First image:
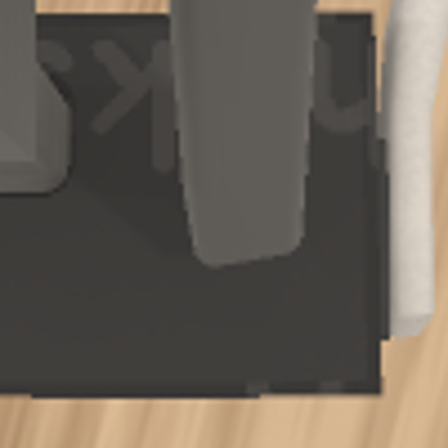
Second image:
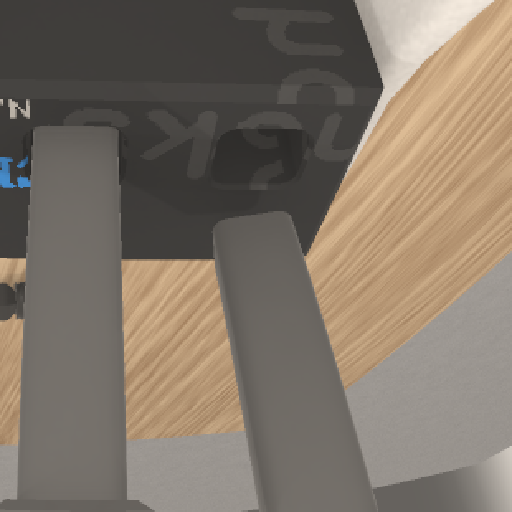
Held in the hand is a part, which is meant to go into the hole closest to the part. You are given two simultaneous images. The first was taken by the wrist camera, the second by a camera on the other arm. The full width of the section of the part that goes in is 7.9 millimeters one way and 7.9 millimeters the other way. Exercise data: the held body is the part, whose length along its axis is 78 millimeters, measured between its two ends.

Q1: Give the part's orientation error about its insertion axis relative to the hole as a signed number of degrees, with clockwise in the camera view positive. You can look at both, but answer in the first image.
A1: -10°

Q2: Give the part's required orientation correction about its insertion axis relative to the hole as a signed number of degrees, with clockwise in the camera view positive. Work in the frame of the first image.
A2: 10°

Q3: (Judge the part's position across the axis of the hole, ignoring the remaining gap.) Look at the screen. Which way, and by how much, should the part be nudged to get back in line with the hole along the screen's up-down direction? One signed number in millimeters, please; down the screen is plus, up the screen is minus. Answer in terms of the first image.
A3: -6.4 mm

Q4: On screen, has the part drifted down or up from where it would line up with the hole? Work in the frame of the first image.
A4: Down

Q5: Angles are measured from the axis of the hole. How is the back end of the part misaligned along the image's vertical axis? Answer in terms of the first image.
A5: Tilted up
